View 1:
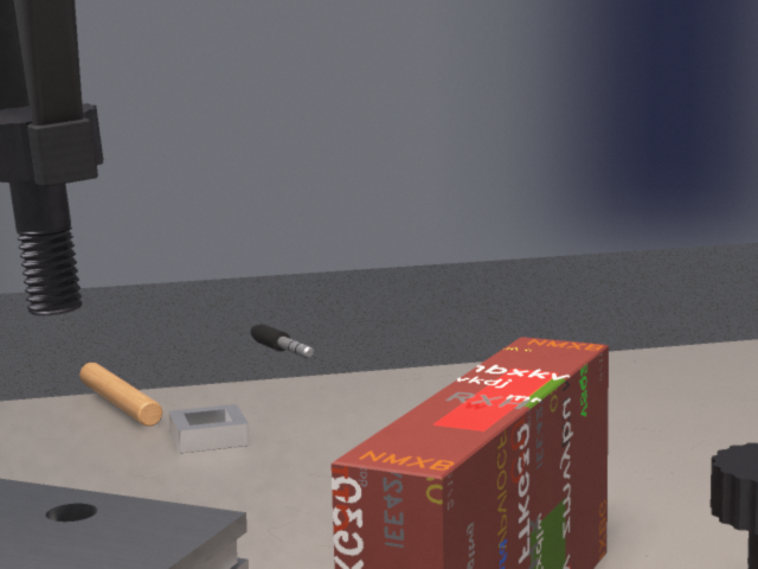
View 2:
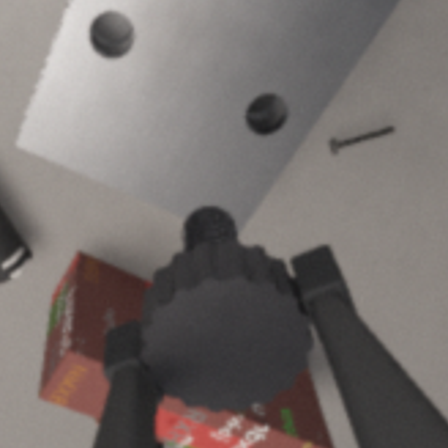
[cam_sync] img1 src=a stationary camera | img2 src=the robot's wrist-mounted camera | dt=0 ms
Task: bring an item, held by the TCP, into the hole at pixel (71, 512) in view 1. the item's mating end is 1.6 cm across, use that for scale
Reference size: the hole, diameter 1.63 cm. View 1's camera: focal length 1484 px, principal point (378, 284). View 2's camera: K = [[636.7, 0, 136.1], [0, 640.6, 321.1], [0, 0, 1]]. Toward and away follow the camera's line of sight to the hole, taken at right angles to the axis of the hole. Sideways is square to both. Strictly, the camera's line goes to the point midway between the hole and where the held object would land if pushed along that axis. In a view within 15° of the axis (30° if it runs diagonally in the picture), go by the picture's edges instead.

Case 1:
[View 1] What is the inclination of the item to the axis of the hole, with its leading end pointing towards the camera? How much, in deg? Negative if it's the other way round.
-1

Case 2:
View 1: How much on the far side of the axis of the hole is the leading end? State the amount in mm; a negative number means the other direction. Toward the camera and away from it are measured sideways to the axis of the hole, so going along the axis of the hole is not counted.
-29.8

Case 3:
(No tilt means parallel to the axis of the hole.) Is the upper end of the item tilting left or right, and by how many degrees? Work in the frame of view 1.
Left, 4 degrees

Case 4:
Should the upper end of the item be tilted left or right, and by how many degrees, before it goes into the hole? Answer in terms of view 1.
Right, 4 degrees
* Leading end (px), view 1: (55, 308)
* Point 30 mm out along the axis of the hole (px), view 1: (65, 422)
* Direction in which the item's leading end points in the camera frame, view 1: [0.08, 0.96, 0.25]
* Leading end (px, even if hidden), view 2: (208, 228)
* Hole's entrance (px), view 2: (266, 114)
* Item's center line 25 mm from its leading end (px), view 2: (215, 274)
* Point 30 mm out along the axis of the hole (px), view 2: (281, 149)
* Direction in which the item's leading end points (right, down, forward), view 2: [0.02, -0.59, 0.81]
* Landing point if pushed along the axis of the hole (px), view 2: (188, 127)
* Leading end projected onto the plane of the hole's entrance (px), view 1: (73, 547)

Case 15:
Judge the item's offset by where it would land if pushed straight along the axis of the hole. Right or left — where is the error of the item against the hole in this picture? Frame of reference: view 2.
Left
